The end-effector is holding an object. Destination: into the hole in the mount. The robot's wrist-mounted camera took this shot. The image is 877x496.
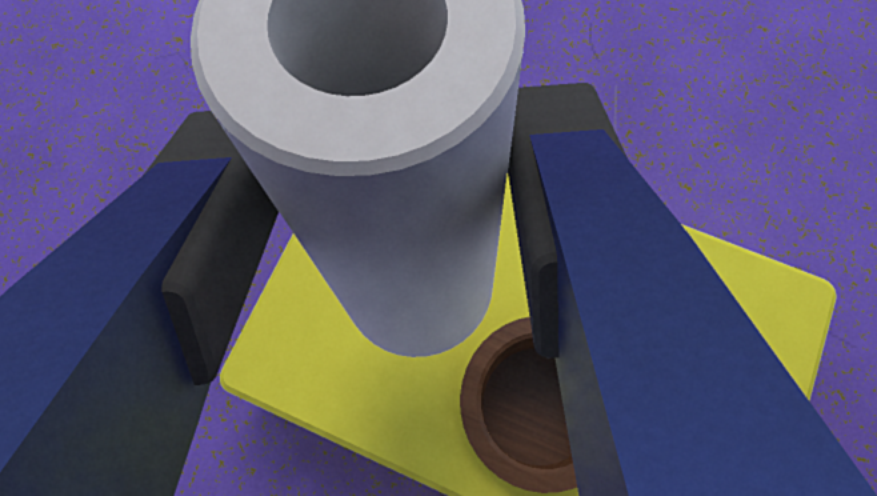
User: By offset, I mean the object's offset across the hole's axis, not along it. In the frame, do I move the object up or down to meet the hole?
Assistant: down

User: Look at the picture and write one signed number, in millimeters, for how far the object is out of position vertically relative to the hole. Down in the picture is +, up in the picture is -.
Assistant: -17.6 mm

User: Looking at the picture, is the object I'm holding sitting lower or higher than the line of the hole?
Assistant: higher

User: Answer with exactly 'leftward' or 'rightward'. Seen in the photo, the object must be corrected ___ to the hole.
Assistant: rightward

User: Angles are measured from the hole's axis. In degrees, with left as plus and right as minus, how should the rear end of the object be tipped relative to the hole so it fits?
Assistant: +2°

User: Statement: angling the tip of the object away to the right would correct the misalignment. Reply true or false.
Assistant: true

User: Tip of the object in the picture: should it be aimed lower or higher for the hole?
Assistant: higher

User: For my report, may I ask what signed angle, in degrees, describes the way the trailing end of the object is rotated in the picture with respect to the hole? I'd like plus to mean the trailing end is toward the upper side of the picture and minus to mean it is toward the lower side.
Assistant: +4°
